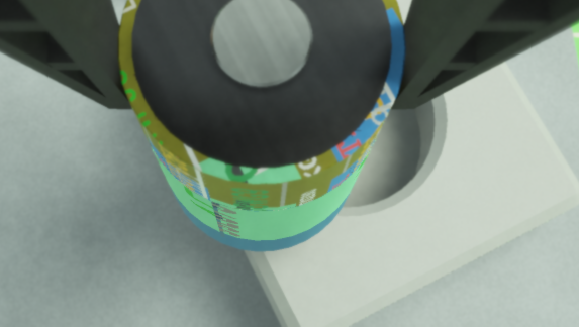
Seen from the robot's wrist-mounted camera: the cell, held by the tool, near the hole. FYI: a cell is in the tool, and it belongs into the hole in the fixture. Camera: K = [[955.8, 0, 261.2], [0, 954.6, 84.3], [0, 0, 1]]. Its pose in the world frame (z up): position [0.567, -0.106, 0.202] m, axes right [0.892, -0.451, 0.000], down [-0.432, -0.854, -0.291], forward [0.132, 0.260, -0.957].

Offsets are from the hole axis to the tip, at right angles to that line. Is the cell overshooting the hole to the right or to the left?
left
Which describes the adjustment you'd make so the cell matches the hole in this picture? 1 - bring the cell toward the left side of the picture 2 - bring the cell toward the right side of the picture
2
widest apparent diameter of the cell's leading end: 188 px
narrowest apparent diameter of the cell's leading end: 182 px
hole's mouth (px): (345, 115)
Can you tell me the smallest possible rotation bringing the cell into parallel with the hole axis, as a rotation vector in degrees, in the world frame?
[0, 0, 0]
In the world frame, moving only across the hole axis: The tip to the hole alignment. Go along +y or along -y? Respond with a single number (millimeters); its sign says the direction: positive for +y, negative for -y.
2.5
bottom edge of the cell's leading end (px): (261, 252)
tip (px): (261, 157)
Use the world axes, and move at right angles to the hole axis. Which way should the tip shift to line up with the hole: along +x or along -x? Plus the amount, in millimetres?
+x, 19.1 mm
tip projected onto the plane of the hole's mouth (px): (261, 171)
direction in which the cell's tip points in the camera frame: [0.00, 0.29, 0.96]
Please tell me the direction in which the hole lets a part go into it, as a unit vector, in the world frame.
[0.00, 0.00, -1.00]
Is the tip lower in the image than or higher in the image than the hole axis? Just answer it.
lower
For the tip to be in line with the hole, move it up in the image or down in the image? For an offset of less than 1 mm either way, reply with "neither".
up
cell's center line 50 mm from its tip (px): (261, 70)
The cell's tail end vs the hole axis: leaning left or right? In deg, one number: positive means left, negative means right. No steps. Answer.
0
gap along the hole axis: 11.9 mm
